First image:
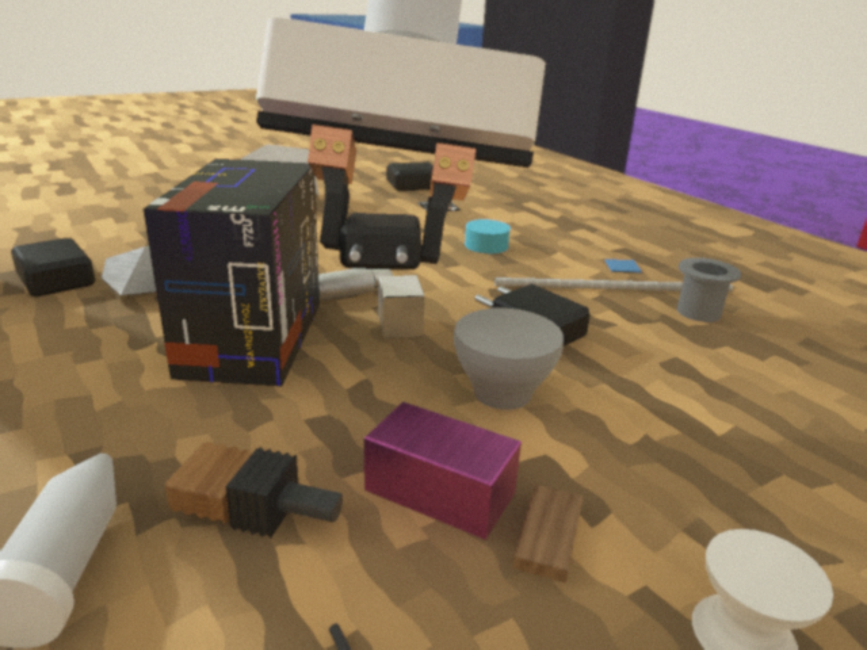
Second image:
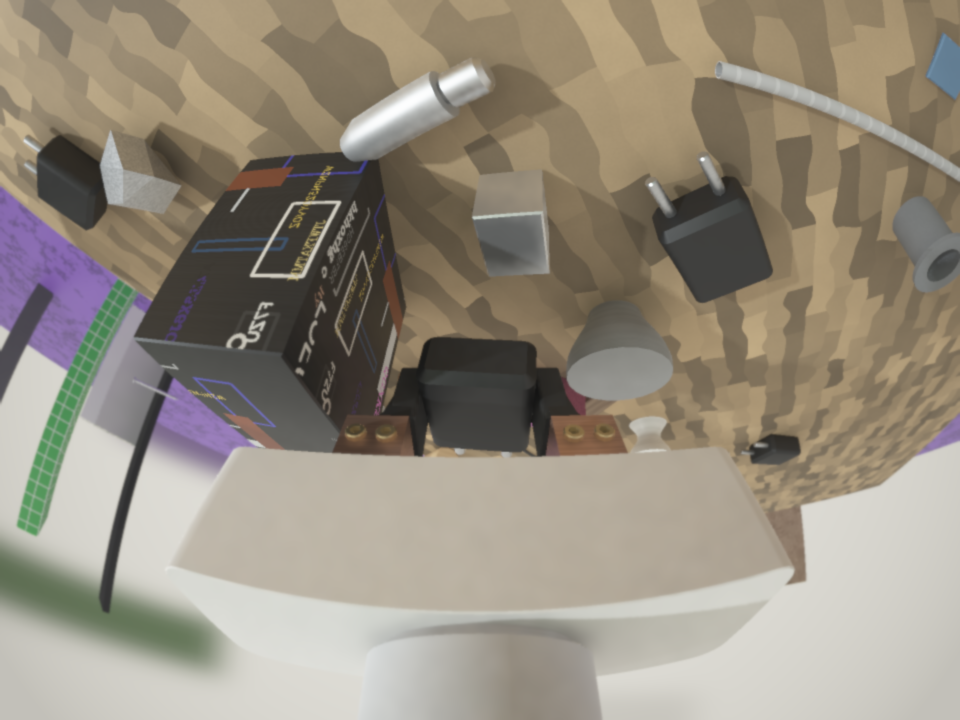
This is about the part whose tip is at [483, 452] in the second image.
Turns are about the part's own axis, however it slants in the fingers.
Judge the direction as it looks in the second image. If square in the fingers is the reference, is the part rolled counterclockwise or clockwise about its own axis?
Clockwise

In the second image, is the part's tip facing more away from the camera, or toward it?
Away

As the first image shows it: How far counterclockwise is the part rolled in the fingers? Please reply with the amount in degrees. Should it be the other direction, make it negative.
6

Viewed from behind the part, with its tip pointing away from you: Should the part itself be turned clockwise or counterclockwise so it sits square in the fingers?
Counterclockwise

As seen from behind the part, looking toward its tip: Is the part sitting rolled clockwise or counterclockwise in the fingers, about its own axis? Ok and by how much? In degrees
Clockwise, 6°
